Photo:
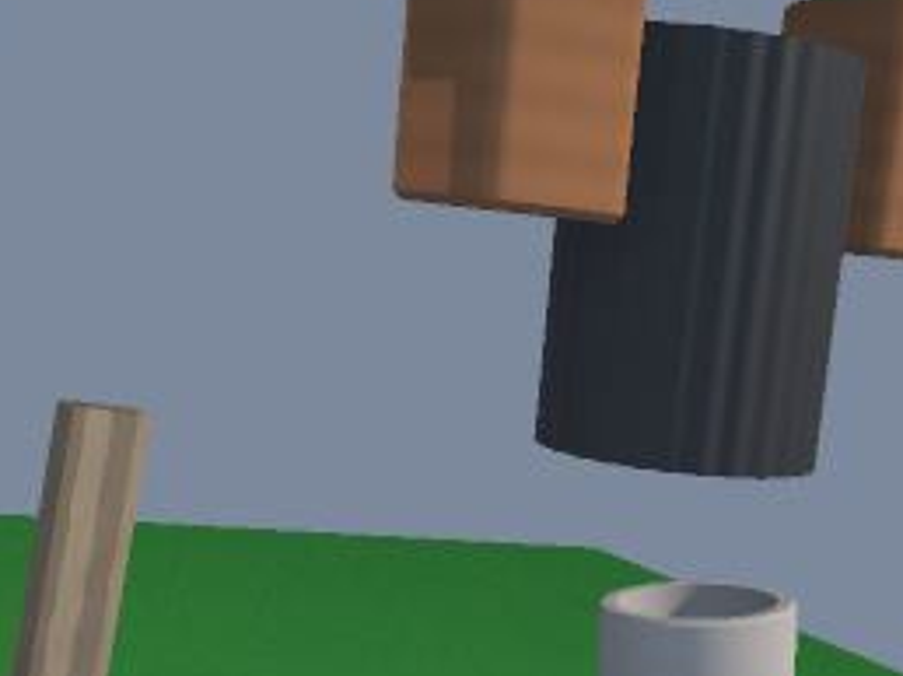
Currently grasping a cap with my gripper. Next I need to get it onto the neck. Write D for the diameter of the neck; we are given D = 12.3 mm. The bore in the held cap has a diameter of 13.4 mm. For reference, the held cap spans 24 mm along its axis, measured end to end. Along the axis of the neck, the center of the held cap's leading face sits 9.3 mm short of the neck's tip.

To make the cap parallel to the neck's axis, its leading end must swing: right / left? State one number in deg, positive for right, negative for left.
6
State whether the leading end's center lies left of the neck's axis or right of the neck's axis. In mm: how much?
1 mm left
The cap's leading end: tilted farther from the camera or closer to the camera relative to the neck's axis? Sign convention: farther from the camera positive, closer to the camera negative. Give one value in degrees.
0
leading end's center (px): (674,453)
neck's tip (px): (697,600)
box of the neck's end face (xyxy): [598, 580, 795, 623]
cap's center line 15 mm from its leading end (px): (703,200)
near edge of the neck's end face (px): (697,623)
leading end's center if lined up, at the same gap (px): (697,451)
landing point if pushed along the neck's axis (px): (674,603)
